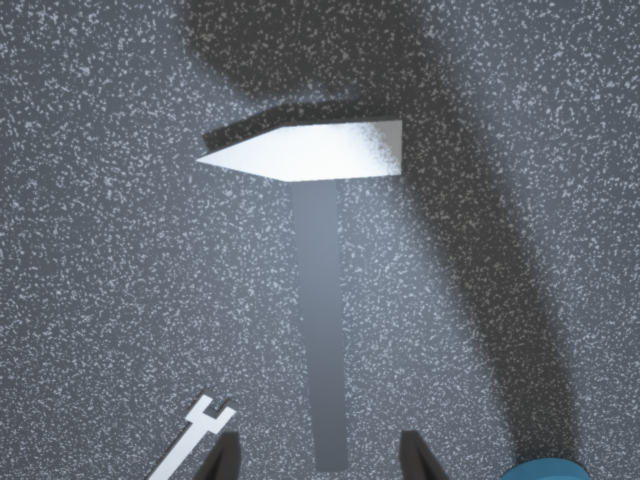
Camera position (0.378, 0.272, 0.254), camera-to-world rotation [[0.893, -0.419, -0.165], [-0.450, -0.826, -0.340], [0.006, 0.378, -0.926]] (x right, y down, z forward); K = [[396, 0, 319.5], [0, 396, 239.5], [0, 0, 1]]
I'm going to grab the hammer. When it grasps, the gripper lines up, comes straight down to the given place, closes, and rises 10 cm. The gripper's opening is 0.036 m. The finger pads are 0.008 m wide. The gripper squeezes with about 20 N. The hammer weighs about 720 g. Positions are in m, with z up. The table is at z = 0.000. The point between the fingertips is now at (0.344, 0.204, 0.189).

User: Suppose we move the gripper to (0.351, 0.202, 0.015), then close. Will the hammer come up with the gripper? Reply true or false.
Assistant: false

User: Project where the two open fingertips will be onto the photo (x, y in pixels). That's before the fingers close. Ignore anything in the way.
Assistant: (301, 206) and (358, 206)

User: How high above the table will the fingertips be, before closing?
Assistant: 0.015 m
